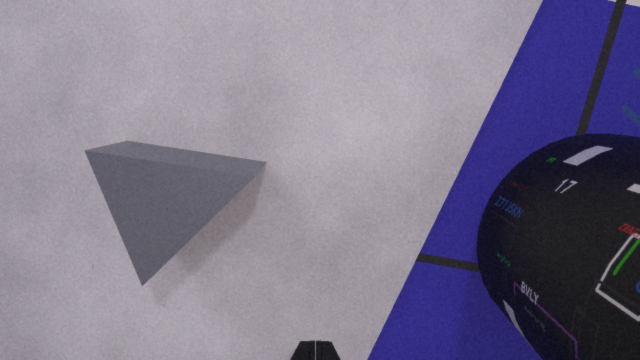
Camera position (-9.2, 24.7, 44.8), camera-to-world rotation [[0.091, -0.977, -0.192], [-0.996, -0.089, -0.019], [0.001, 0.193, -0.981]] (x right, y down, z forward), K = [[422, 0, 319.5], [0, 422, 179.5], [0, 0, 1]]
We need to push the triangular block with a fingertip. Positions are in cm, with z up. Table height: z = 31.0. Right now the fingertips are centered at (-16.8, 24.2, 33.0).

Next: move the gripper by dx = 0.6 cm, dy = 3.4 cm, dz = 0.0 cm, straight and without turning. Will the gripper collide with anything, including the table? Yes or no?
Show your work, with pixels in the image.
Path of the gripper's tip: (315, 346) to (207, 320)
Height above the table: 2.0 cm to 2.0 cm
Nothing is in the way.
Answer: No
